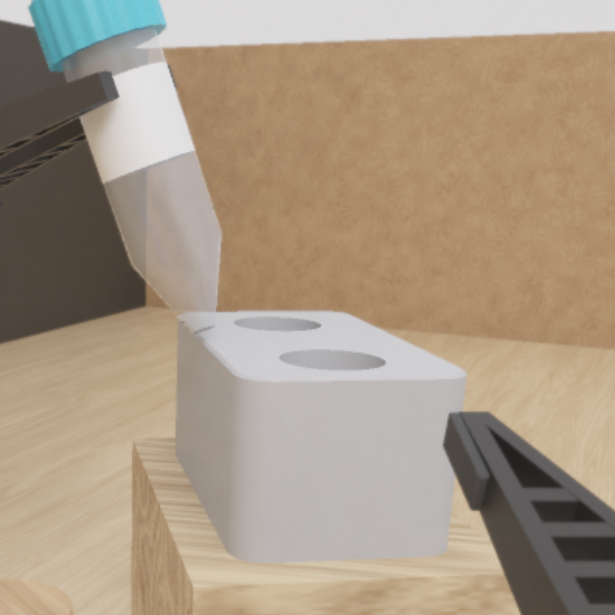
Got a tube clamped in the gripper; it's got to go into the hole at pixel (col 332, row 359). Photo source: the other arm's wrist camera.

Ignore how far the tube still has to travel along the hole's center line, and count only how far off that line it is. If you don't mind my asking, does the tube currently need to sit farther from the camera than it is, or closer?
closer
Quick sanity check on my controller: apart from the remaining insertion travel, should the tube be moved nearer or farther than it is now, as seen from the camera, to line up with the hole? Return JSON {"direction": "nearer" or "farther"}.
{"direction": "nearer"}
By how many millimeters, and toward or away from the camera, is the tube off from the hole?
22 mm away from the camera.
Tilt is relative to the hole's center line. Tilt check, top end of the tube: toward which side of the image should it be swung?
Right
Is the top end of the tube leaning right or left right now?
Left
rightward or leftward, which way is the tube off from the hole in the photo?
leftward
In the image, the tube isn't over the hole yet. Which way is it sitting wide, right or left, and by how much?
Left, 32 mm
